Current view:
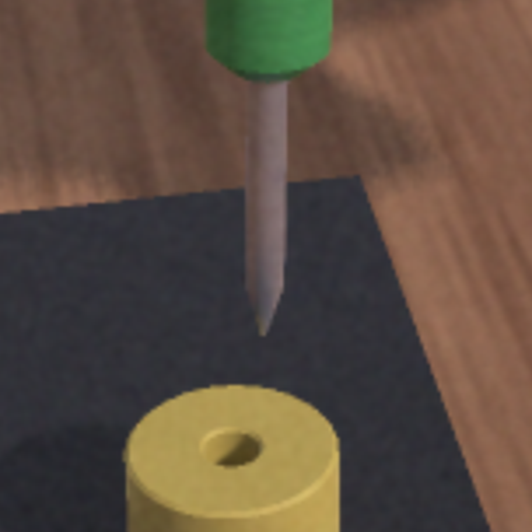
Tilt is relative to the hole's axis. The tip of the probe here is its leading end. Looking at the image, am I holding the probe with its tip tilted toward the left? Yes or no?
Yes
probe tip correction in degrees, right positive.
2
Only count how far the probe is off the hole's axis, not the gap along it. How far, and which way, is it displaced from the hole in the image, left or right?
3.0 mm right
